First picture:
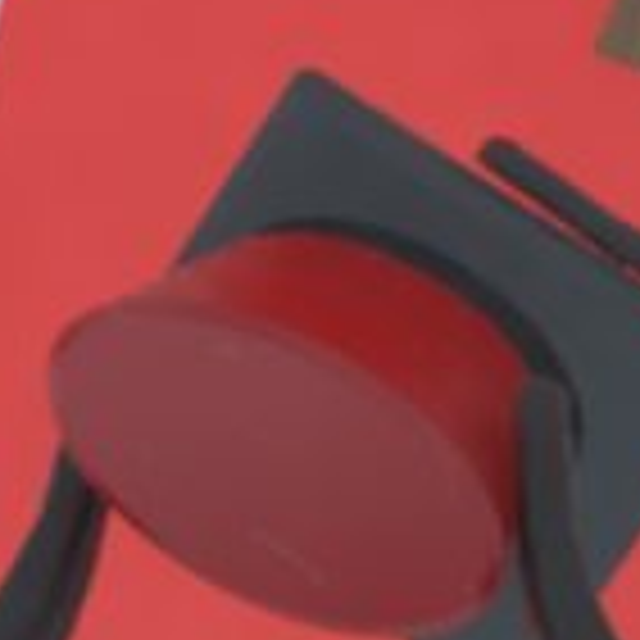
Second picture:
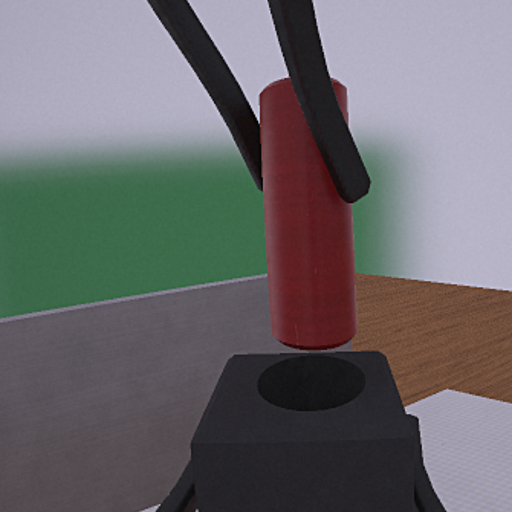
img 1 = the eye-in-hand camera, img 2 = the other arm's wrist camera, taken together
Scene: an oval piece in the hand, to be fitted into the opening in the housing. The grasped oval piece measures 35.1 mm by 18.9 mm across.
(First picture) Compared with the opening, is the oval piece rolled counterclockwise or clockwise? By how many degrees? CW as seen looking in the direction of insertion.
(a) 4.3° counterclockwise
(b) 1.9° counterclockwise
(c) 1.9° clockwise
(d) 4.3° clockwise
a

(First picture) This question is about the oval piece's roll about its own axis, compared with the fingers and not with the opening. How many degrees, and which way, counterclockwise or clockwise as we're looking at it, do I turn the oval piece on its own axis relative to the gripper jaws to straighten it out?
28.2 degrees counterclockwise

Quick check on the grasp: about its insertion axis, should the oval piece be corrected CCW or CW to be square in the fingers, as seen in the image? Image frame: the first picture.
CCW

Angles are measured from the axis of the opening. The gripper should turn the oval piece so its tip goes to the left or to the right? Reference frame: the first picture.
So the tip goes to the left.

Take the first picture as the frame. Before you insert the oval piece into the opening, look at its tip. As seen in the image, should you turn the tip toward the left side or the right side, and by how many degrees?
The left side, 3.0 degrees

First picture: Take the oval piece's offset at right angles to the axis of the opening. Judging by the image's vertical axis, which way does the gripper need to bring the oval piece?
Down

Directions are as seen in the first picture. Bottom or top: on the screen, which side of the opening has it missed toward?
top
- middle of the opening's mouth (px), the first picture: (400, 366)
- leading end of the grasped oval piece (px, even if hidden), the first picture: (373, 357)
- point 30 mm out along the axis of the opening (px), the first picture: (376, 422)
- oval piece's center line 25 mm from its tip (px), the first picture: (333, 402)
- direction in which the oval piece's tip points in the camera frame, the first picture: [0.11, 0.03, 0.99]
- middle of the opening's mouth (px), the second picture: (311, 379)
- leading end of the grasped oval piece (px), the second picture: (314, 334)
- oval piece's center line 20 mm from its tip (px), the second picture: (309, 244)
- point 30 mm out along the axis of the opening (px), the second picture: (307, 243)
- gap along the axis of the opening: 9.5 mm
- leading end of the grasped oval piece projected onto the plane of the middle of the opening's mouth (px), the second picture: (315, 375)
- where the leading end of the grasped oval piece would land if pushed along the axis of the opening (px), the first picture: (381, 342)

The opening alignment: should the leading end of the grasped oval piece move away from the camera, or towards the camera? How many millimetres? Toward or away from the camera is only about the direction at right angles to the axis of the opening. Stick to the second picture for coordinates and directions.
2.8 mm towards

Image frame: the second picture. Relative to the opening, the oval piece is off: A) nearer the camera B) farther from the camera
B

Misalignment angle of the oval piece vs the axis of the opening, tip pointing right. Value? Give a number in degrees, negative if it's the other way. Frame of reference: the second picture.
1.3
